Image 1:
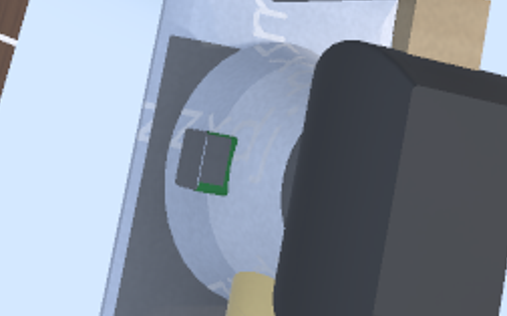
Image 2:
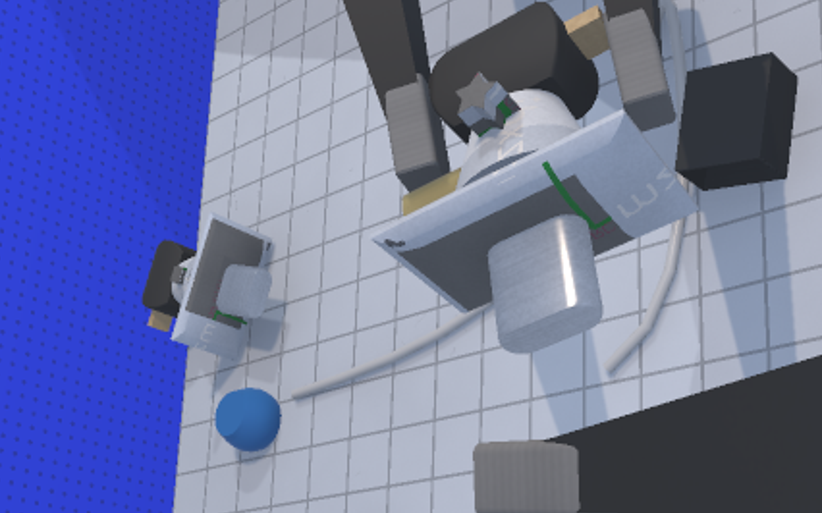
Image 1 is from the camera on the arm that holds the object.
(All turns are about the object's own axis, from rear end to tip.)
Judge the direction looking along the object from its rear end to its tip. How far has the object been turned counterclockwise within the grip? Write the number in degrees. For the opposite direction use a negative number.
-14
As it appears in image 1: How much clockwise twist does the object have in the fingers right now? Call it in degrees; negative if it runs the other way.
14
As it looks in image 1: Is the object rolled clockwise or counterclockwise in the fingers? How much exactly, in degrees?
clockwise, 14°
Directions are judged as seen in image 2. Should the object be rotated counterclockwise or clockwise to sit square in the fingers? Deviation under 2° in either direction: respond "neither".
clockwise
